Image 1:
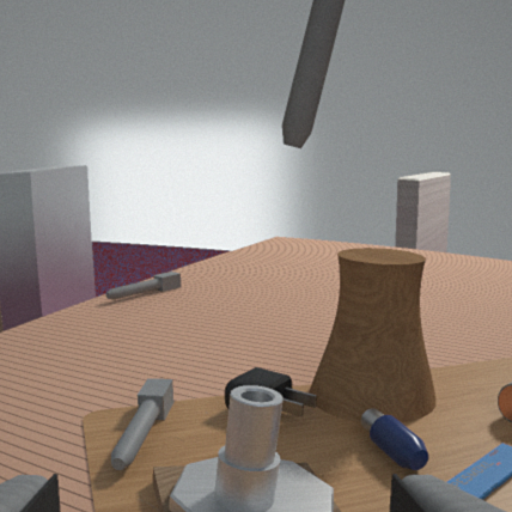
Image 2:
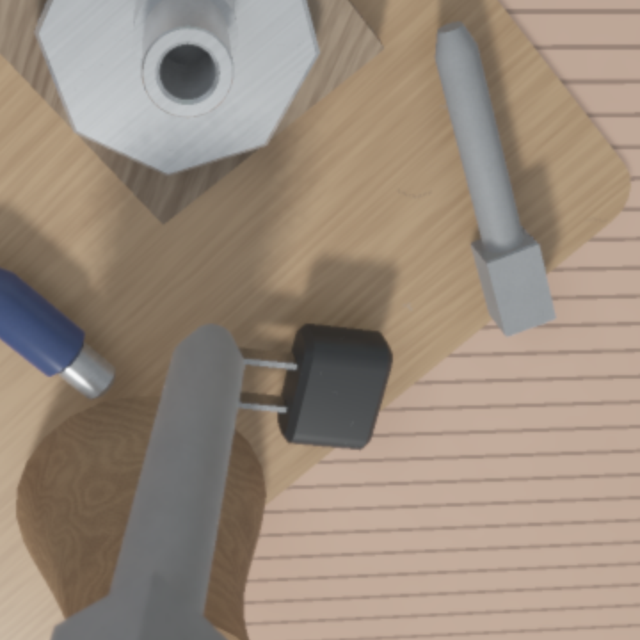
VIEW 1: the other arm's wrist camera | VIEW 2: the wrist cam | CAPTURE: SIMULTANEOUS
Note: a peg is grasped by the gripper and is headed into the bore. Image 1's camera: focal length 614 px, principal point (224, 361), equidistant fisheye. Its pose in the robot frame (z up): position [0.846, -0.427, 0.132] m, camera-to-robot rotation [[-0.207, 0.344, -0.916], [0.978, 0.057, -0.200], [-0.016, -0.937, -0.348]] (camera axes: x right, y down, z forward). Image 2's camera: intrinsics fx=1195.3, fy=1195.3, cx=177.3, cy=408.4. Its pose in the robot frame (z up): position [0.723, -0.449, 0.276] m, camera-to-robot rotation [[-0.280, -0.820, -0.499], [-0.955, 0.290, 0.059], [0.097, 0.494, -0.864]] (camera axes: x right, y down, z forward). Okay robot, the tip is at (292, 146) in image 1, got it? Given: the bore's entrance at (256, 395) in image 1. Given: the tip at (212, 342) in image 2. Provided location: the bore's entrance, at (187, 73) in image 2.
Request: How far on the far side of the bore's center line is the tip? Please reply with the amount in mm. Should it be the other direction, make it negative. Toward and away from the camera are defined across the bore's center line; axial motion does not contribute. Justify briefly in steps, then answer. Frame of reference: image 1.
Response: Image 1: tip at (292, 146), bore at (256, 395)
Image 2: tip at (212, 342), bore at (187, 73)
Let g be the gap along the axis, d the offset away from image 1's camera, and s the offset to the right in image 1
s ≈ 2.1 mm
In image 1 it looks 79.1 mm out along the axis: 0.93 g + 0.37 d = 79.1
In image 2 it looks 35.5 mm out along the axis: 0.31 g + 0.9 d + 0.31 s = 35.5
Solving: g = 80.7 mm, d = 10.9 mm
So: 10.9

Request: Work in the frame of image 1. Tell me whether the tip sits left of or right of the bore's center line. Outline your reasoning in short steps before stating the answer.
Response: Tip at (292, 146), bore at (256, 395)
Gap along the axis ≈ 80.9 mm
Pushed straight in, it lands at (264, 384)
Its miss has a component of 6.4 px right
Scale that way ≈ 2.96 px/mm
Offset = 6.4 / 2.96 = 2.2 mm
So: Right

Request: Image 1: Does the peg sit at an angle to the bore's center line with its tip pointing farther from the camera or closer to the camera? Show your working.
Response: Tip at (292, 146)
30 mm back along its center line: (314, 57)
If it were straight, that would be at (301, 55)
The difference has a component of 0.8 px closer to the camera
At about 0.54 px/mm, that's 0.8 / 0.54 = 1.5 mm
Its rear end leans asin(1.5 / 30) = 3° that way, so its tip points farther from the camera
So: Farther

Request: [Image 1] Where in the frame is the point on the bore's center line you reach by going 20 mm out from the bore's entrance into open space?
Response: (263, 337)

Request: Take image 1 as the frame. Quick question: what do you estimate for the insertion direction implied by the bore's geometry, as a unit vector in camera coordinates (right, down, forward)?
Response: [-0.09, 0.94, 0.32]

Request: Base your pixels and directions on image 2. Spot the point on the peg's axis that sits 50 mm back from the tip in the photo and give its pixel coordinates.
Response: (158, 594)

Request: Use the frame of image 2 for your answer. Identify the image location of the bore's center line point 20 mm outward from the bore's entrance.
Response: (189, 111)

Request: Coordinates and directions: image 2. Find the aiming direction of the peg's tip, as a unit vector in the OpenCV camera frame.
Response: [0.14, -0.56, 0.82]

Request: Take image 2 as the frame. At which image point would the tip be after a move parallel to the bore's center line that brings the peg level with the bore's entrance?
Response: (197, 127)

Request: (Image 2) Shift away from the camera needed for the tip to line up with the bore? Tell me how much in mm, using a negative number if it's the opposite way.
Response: -10.6

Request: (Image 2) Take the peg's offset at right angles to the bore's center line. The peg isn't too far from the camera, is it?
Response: Yes, it is.
